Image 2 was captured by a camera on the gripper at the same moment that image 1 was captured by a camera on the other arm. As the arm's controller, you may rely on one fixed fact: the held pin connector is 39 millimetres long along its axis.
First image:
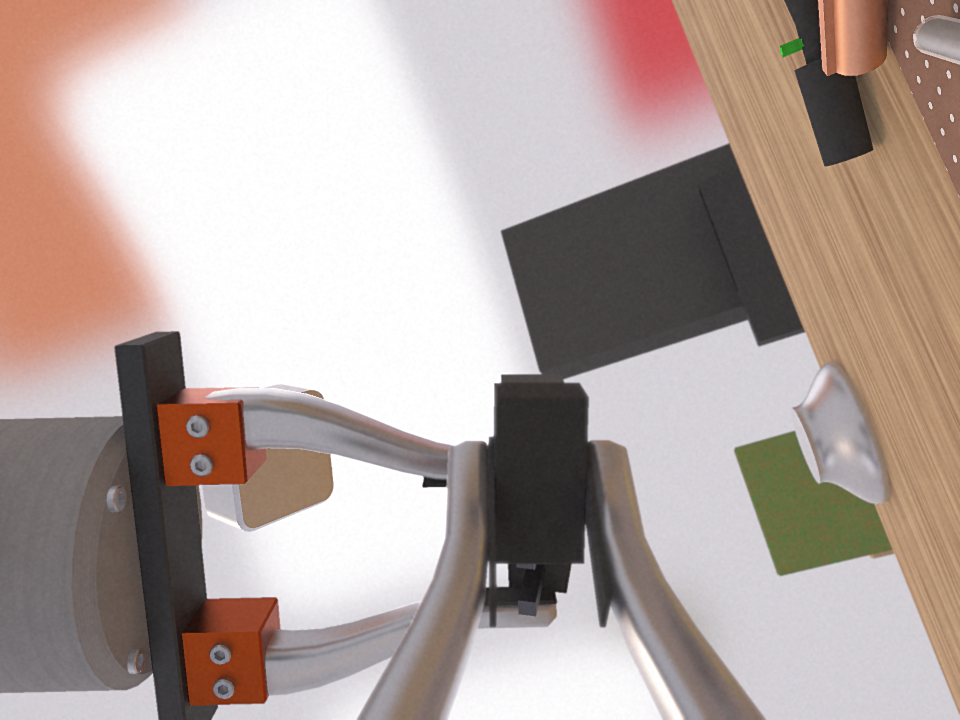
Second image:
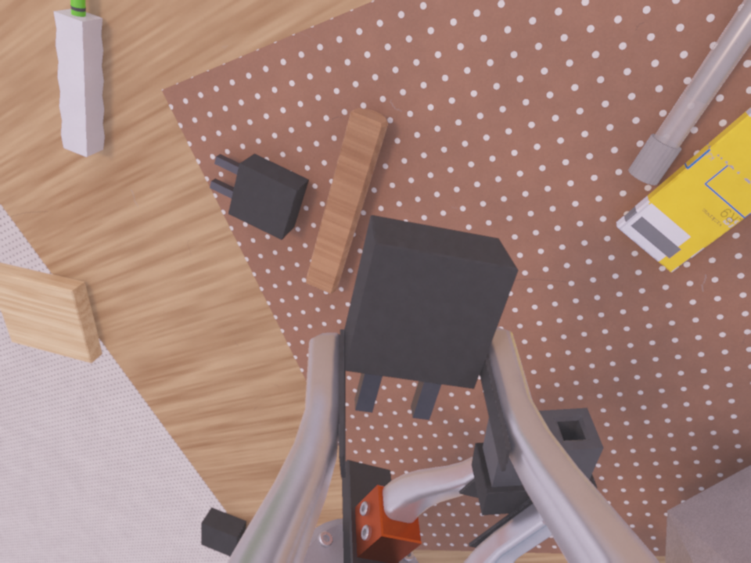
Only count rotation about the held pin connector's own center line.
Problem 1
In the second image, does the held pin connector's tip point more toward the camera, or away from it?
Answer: Away
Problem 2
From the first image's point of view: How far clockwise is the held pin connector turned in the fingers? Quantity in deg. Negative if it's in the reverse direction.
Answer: 2
